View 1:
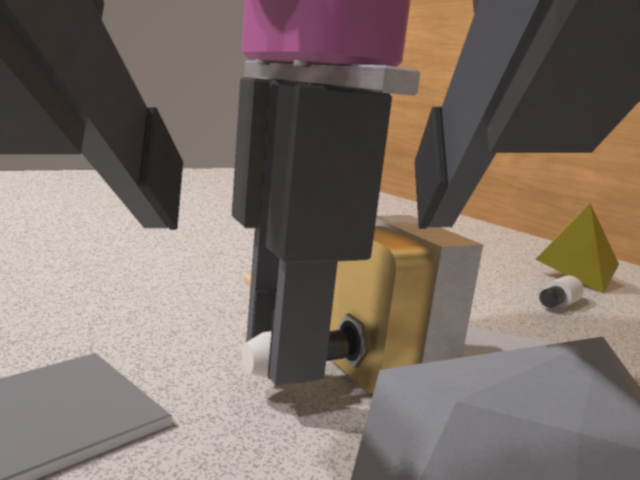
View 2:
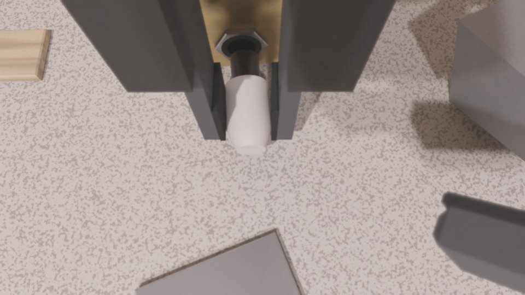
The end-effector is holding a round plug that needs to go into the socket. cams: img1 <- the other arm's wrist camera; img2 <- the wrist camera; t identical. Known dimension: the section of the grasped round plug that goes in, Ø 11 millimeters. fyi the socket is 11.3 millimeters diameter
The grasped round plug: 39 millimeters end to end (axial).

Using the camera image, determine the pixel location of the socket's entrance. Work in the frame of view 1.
(349, 340)
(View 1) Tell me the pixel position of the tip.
(344, 343)
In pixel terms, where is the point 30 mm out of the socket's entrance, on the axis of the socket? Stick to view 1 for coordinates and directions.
(278, 351)
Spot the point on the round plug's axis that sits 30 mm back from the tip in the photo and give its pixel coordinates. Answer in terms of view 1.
(272, 354)
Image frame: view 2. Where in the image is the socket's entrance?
(241, 47)
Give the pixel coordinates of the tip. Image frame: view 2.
(244, 54)
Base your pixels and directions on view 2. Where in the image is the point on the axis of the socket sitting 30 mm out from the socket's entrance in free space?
(246, 118)
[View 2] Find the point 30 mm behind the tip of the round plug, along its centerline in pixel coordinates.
(249, 125)
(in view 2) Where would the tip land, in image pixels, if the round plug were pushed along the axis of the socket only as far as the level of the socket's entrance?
(243, 48)
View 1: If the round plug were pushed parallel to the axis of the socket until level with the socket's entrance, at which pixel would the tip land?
(350, 342)
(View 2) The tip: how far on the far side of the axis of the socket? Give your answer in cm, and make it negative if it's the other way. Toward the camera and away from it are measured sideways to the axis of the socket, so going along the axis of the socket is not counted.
0.0
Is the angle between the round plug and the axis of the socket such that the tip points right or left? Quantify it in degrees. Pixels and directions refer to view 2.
0 degrees
